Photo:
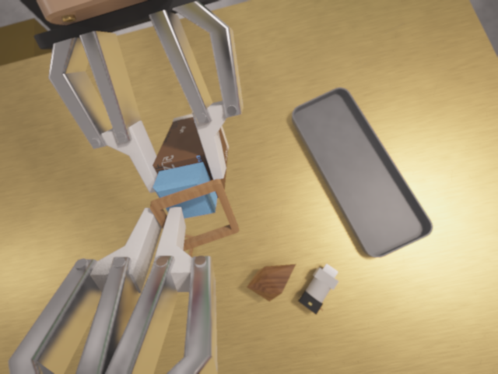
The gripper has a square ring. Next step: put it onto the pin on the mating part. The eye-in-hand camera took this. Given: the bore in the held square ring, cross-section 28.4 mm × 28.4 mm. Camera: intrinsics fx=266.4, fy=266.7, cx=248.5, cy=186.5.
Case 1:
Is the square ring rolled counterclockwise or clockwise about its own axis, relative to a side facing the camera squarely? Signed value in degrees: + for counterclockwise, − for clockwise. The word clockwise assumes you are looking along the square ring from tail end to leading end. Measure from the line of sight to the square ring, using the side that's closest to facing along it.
16
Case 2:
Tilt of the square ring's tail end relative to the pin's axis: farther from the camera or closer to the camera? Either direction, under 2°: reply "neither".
closer
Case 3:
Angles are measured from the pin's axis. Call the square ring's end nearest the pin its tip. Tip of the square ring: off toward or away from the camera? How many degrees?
Away, 6°
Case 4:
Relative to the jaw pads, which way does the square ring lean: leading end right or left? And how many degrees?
Unclear from this view: probably between 28° left and 0°. I'd look again from closer, or from another side.
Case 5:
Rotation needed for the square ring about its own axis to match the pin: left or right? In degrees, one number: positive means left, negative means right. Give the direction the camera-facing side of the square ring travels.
0
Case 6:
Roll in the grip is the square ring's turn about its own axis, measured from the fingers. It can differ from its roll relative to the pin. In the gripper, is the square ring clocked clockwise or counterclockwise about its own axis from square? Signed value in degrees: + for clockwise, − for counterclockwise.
-13
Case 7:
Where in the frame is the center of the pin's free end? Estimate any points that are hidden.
(184,203)
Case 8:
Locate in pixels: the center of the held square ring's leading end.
(197,214)
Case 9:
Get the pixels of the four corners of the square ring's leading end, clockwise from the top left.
(149,201), (219,177), (238,226), (178,246)
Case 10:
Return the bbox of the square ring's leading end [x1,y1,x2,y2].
[149, 177, 238, 246]
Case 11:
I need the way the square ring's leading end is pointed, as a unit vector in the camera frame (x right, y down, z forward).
[-0.22, -0.57, 0.79]
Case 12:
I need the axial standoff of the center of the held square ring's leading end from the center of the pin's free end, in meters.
0.0047
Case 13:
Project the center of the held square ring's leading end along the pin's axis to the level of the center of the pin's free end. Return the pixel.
(198,208)
